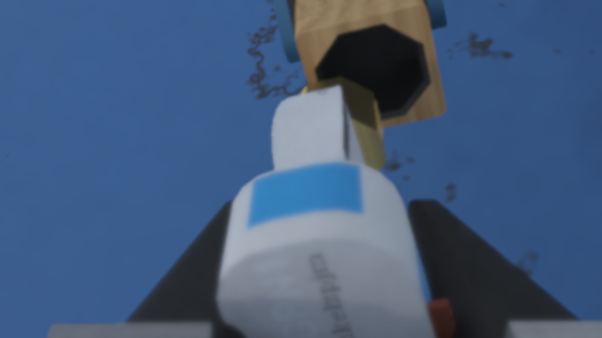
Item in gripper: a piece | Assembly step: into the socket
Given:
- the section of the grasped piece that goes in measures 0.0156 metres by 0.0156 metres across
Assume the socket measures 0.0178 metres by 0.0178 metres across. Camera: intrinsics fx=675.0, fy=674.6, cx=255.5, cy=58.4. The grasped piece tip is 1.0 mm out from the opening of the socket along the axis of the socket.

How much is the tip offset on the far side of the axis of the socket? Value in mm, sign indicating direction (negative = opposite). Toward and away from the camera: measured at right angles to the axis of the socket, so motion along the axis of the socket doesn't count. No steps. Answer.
6
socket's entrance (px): (372, 76)
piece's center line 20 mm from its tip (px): (337, 183)
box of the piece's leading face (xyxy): [293, 77, 377, 147]
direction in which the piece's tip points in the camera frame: [0.09, -0.48, 0.87]
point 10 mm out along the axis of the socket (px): (378, 105)
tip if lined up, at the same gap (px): (373, 78)
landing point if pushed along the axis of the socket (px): (335, 110)
